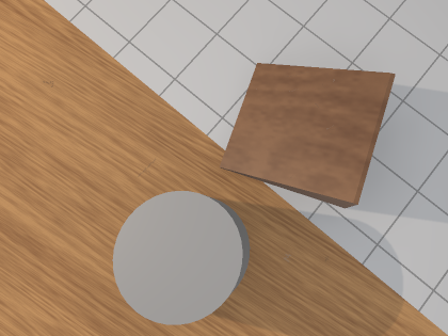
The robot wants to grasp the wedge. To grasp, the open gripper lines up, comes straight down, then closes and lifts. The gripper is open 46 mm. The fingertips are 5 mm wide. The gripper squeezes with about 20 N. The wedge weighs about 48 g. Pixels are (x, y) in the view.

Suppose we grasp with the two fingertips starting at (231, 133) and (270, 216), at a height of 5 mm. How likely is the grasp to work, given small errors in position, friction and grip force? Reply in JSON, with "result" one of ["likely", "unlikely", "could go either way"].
{"result": "unlikely"}
